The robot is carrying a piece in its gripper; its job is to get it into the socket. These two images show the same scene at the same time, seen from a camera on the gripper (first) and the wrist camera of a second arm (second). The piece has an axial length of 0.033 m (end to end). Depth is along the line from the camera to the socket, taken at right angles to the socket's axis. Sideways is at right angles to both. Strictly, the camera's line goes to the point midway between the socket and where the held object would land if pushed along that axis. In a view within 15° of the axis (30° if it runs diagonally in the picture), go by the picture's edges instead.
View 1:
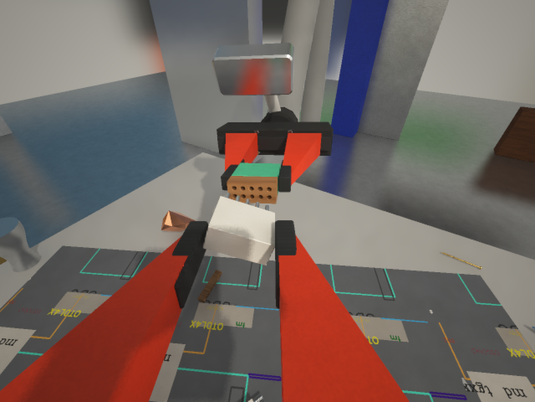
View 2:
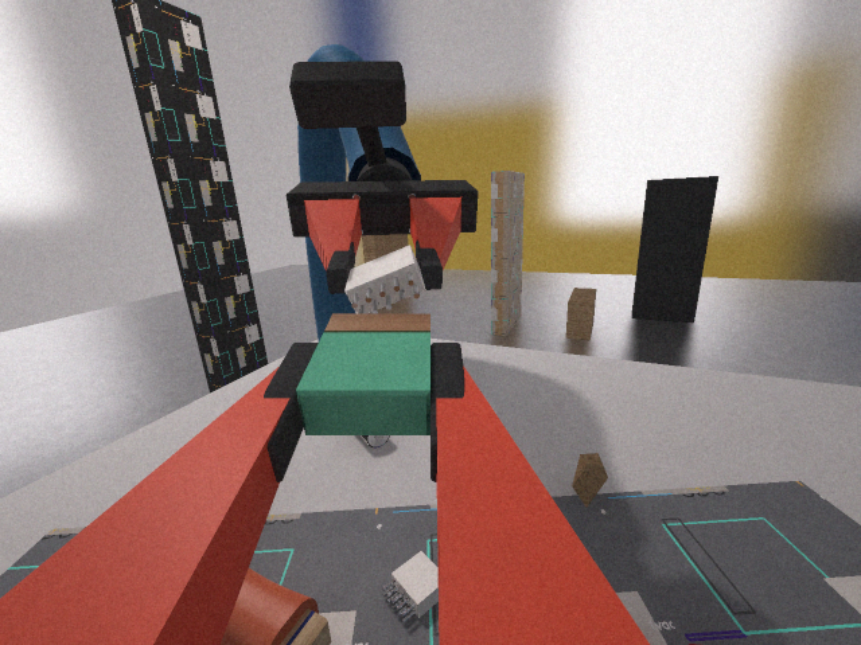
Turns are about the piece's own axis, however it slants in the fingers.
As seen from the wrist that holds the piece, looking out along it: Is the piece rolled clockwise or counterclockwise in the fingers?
Clockwise

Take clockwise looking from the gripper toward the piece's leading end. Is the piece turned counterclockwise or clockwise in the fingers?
Clockwise

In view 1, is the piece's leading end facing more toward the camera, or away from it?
Away
